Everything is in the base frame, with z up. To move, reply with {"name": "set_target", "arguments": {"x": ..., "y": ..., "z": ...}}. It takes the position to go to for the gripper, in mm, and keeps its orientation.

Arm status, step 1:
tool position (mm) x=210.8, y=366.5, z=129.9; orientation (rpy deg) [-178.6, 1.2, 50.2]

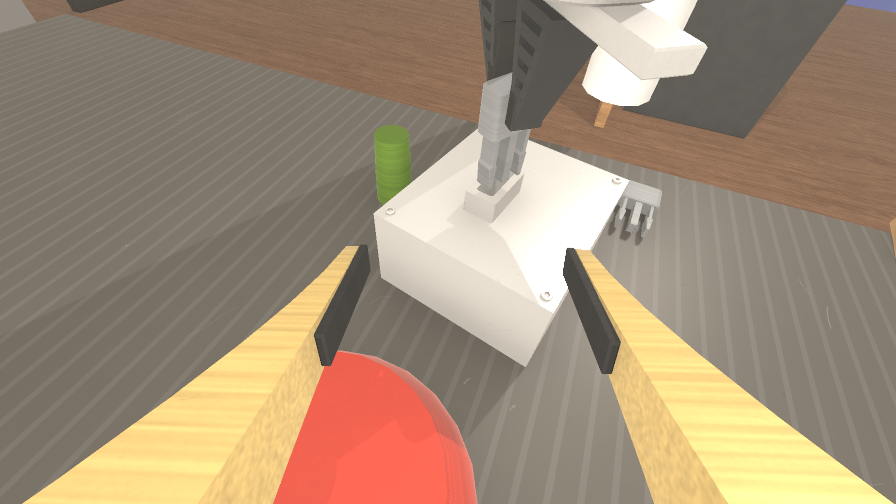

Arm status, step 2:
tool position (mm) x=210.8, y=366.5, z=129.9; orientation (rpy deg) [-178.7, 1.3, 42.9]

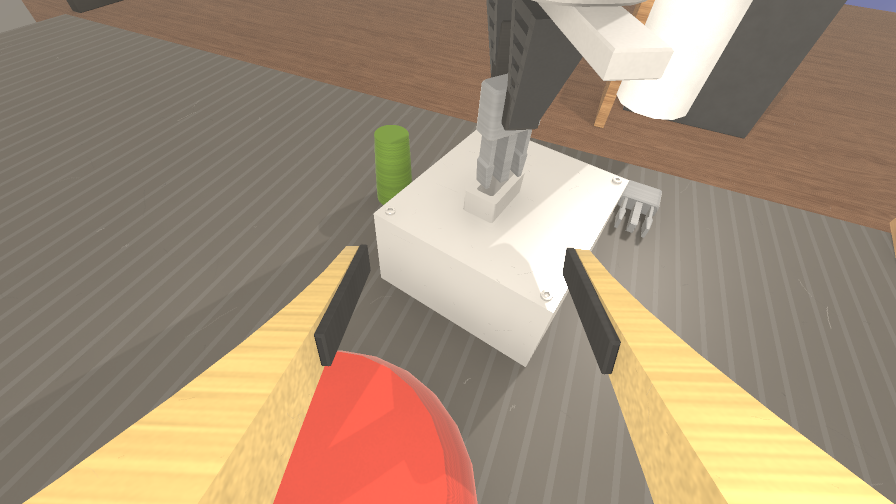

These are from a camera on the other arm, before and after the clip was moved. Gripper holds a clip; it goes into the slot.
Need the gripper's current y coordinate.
366.5 mm

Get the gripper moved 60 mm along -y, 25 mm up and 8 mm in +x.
{"name": "set_target", "arguments": {"x": 218.8, "y": 306.5, "z": 154.9}}
